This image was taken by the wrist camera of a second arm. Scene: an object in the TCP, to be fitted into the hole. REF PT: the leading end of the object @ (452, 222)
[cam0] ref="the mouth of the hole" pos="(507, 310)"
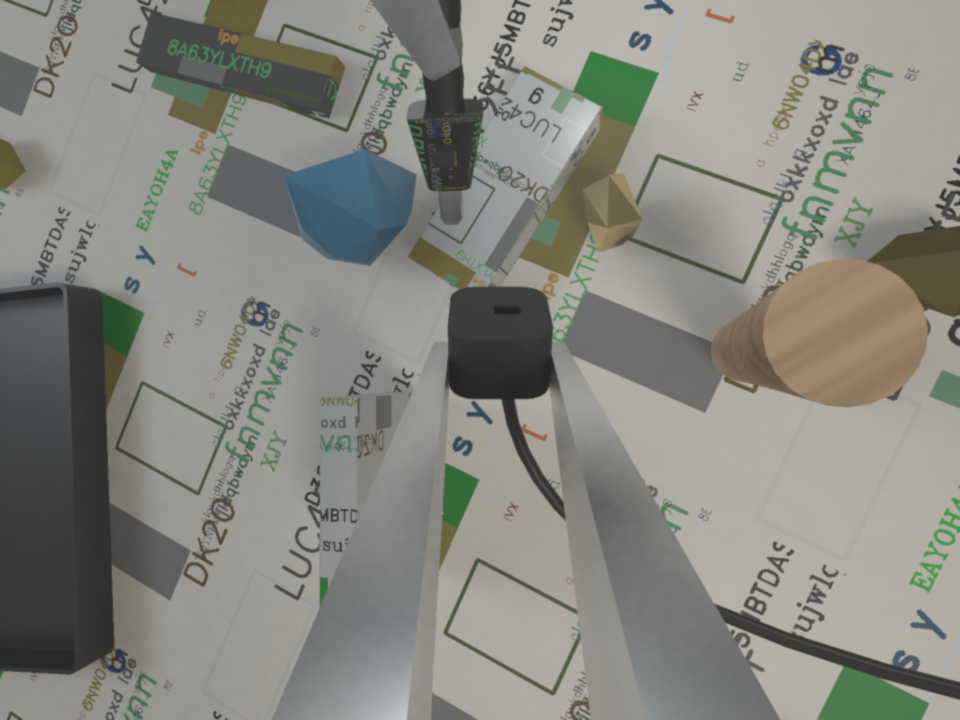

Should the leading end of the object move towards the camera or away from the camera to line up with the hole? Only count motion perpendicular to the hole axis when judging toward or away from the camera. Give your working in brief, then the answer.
Tip at (452, 222), hole at (507, 310)
Gap along the axis ≈ 13.9 mm
Pushed straight in, it lands at (453, 271)
Its miss has a component of 38.2 px away from the camera
Scale that way ≈ 1.68 px/mm
Offset = 38.2 / 1.68 = 22.7 mm
Final answer: towards
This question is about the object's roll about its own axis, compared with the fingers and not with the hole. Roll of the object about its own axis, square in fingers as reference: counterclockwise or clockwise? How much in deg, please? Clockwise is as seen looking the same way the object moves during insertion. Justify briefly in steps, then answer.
Across its tip, its midline runs from (444, 222) to (459, 222)
Square in the fingers, that would run from (444, 222) to (459, 222)
So it's rolled about 0°
Final answer: 0°
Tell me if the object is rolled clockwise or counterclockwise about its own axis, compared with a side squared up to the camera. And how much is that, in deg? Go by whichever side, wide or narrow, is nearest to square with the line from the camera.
clockwise, 4°
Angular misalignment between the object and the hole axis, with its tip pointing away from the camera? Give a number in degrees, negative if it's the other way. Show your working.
If it were straight, the object would be seen about 71° from end-on
It's seen about 62° from end-on
Its back end leans 71 - 62 = 9° towards the camera, so its tip points away from the camera
Final answer: +9
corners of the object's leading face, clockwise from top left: (445, 220), (459, 219), (459, 224), (444, 225)
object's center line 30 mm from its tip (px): (445, 104)
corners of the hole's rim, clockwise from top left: (493, 305), (519, 305), (520, 314), (494, 314)
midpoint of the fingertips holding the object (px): (447, 70)
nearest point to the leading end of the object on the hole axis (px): (508, 256)
